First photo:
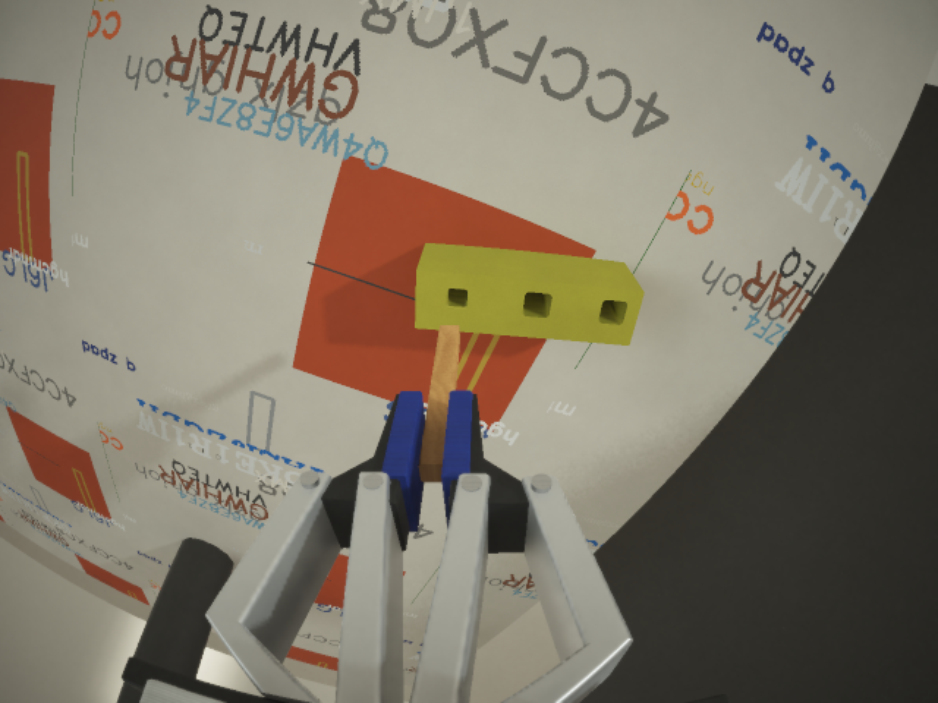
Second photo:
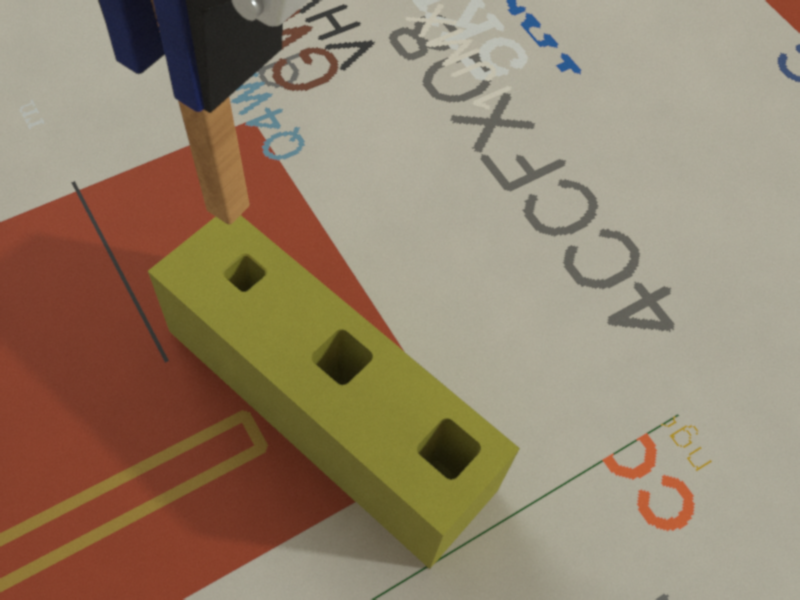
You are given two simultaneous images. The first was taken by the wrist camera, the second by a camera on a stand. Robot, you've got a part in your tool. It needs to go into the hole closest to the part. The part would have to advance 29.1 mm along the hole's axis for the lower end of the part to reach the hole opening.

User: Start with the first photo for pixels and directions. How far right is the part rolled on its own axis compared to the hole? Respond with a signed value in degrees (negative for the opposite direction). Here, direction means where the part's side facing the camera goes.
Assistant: -6
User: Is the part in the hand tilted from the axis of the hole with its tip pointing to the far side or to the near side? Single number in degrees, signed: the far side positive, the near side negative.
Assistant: -1
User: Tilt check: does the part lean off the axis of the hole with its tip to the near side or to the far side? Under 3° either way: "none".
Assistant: none
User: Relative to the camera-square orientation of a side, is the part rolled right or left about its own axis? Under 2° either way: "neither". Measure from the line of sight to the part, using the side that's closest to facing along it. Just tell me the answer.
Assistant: Left
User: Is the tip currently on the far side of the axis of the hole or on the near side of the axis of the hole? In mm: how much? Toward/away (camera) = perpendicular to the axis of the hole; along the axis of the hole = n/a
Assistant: 0.4 mm to the far side
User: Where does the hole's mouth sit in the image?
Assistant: (457, 298)
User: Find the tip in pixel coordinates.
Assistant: (449, 333)
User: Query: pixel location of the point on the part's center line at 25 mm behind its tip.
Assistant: (445, 373)
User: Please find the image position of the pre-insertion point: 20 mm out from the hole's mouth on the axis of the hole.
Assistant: (454, 321)
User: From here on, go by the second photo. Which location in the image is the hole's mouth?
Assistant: (244, 272)
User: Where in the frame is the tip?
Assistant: (228, 206)
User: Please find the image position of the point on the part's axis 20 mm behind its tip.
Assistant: (216, 154)
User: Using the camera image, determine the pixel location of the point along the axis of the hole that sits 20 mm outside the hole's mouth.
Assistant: (236, 230)
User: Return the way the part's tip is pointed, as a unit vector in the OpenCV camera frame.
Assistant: [-0.04, 0.46, 0.88]
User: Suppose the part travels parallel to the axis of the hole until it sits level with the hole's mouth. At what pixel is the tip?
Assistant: (239, 270)
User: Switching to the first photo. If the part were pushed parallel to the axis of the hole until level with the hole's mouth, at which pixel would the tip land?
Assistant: (454, 298)
